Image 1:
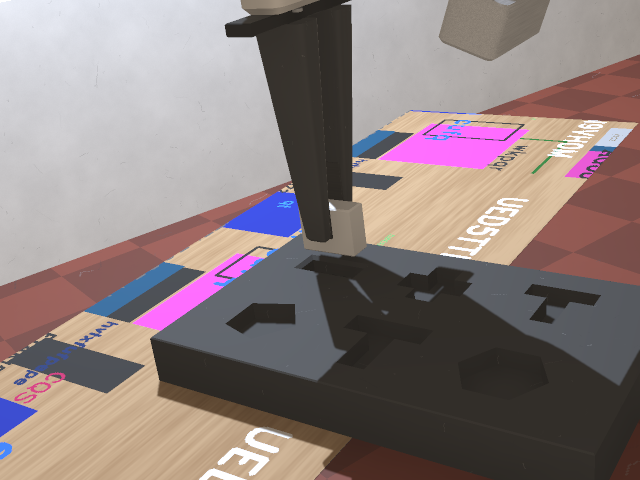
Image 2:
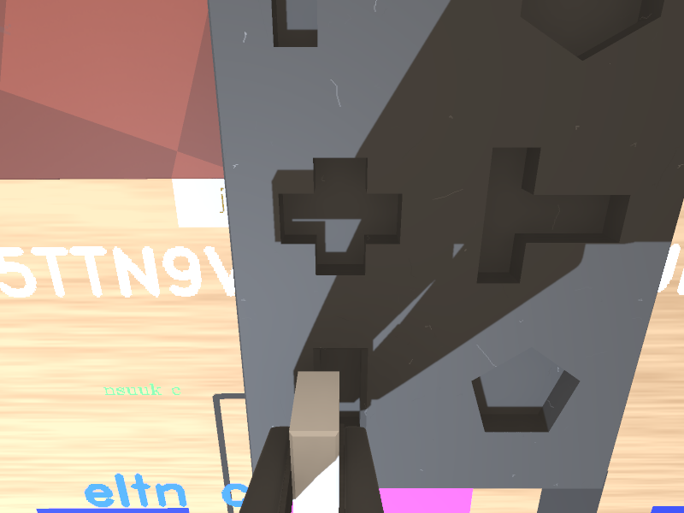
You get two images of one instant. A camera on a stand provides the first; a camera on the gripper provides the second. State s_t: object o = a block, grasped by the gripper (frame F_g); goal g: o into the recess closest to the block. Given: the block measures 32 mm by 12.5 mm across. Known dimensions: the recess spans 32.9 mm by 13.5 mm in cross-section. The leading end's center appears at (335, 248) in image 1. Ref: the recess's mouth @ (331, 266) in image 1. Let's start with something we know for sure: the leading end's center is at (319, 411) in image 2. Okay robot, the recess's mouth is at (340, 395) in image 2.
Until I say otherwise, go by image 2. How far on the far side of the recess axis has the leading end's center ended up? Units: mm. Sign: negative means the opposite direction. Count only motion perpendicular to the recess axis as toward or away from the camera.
1
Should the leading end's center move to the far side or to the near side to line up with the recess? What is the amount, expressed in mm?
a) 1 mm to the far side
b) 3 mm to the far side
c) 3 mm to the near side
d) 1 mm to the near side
d
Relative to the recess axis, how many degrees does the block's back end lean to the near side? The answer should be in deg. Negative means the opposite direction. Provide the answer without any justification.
-1
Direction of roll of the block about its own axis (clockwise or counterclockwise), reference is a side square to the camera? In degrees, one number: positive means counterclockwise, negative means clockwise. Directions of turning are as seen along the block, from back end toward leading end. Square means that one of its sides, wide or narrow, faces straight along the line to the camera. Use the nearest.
4
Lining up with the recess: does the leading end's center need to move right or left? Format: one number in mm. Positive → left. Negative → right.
-7
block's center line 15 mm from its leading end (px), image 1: (332, 223)
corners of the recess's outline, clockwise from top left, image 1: (299, 266), (312, 256), (364, 265), (351, 276)
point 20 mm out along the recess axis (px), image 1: (327, 231)
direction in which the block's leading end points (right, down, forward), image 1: [0.13, 0.91, 0.39]
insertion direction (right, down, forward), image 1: [0.12, 0.91, 0.40]
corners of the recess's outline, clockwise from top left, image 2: (319, 353), (361, 353), (360, 434), (321, 434)
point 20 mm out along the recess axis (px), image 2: (340, 440)
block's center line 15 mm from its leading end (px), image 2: (317, 448)
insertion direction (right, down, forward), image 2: [0.00, -0.35, 0.94]
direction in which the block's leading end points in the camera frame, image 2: [0.00, -0.36, 0.93]
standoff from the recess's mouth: 7 mm
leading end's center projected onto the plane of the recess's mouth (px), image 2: (320, 397)
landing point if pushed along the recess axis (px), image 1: (336, 260)
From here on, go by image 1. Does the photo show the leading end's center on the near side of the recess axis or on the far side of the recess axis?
far side
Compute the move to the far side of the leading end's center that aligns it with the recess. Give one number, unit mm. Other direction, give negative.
-6
